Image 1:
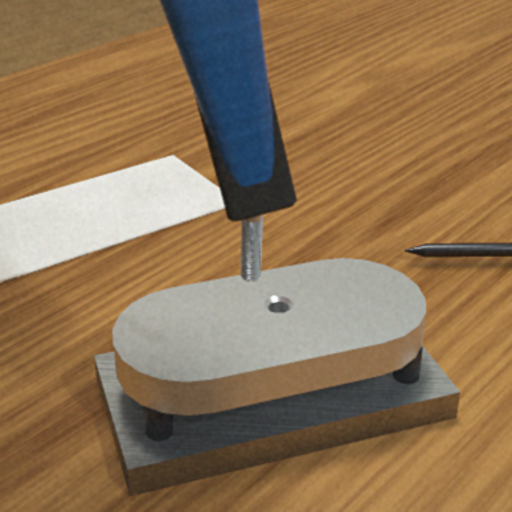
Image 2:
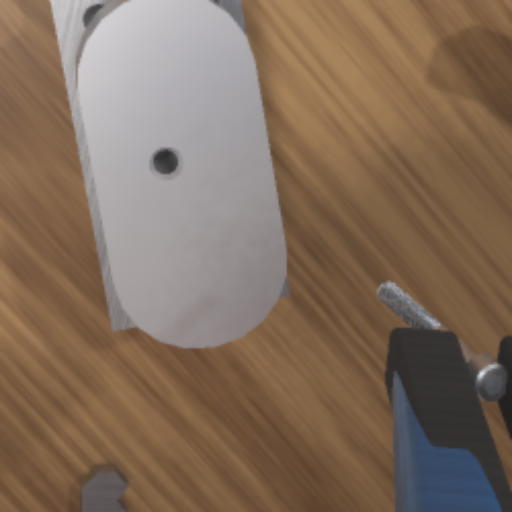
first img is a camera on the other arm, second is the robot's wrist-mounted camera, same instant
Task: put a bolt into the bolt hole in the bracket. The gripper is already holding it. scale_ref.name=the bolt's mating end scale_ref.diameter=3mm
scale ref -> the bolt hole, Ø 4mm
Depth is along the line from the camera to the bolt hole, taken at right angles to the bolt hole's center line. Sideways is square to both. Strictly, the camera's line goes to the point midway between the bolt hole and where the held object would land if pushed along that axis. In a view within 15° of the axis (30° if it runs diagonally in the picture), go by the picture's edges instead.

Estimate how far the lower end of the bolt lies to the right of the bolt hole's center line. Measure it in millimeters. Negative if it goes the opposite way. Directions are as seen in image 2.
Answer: 18.8
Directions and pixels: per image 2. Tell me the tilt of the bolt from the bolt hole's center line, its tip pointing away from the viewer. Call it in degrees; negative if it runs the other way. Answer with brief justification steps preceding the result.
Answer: Tip at x=386, y=291
20 mm back along its center line: x=482, y=374
If it were straight, that would be at x=448, y=376
The difference has a component of 18.0 px away from the viewer
At about 8.03 px/mm, that's 18.0 / 8.03 = 2.2 mm
Its back end leans asin(2.2 / 20) = 6° that way, so its tip points toward the viewer
=> -6
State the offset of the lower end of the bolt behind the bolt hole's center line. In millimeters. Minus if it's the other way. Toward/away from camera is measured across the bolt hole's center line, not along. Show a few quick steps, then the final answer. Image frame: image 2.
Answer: Image 2: tip at x=386, y=291, bolt hole at x=166, y=163
Image 1: tip at x=250, y=275, bolt hole at x=278, y=304
Let g be the gap along the axis, d the offset away from image 2's camera, and s the offset to the right in image 2
s ≈ 18.8 mm
In image 2 it looks 25.7 mm out along the axis: 0.37 g + 0.92 d - 0.14 s = 25.7
In image 1 it looks 4.1 mm out along the axis: 0.82 g - 0.37 d - 0.44 s = 4.1
Solving: g = 24.5 mm, d = 20.9 mm
=> 20.9
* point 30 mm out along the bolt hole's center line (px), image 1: x=281, y=158
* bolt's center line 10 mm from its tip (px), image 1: x=252, y=224
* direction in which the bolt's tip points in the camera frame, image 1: [0.00, 0.76, 0.65]
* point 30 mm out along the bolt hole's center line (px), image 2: x=197, y=248
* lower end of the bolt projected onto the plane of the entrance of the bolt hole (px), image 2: x=332, y=216
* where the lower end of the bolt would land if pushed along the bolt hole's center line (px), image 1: x=250, y=405
